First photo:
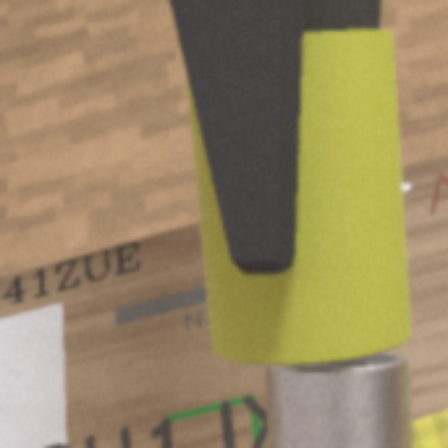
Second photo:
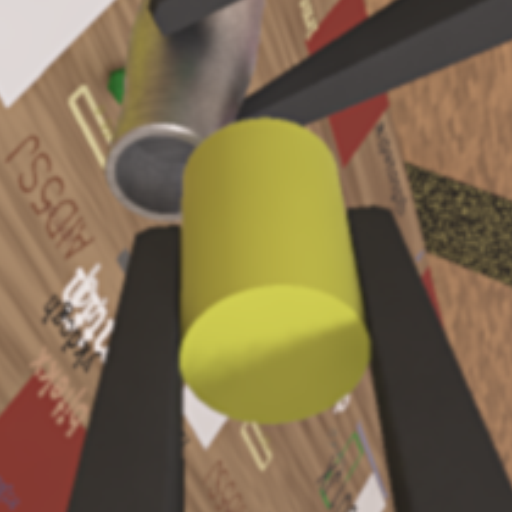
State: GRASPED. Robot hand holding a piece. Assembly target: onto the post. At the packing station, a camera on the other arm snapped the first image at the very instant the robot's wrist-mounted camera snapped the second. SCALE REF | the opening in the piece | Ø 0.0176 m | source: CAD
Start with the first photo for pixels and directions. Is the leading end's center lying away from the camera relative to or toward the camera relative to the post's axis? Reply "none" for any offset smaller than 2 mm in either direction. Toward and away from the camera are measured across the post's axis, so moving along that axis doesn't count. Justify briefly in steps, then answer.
The first photo: leading end at (312, 341), post at (337, 360)
The second photo: leading end at (260, 181), post at (164, 175)
Let g be the gap along the axis, d the offset away from the first photo's camera, and s the offset to the right in the first photo
s ≈ -2.7 mm
In the first photo it looks 2.0 mm out along the axis: 0.99 g + 0.11 d = 2.0
In the second photo it looks 12.9 mm across the axis (right is positive): -0.83 d - 0.56 s = 12.9
Solving: g = 3.5 mm, d = -13.7 mm
Final answer: Toward
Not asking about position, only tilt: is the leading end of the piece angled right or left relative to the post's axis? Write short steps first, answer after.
Leading end at (312, 341)
10 mm back along its center line: (304, 248)
If it were straight, that would be at (308, 247)
The difference has a component of 3.2 px left
At about 9.59 px/mm, that's 3.2 / 9.59 = 0.3 mm
Its tail end leans asin(0.3 / 10) = 2° that way, so its leading end points right
Final answer: Right
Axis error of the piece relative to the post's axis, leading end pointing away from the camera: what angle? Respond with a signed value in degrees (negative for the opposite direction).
7
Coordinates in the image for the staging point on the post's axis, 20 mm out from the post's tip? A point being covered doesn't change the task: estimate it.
(330, 189)
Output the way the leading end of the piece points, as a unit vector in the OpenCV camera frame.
[0.07, 0.98, 0.19]
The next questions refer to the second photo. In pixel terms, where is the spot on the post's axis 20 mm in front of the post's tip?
(140, 276)
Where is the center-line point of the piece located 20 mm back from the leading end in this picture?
(269, 285)
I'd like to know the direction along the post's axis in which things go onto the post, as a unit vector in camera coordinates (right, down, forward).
[0.04, -0.48, 0.87]
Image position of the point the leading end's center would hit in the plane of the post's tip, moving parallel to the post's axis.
(262, 165)
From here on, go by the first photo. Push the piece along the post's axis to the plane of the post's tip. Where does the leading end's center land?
(313, 375)
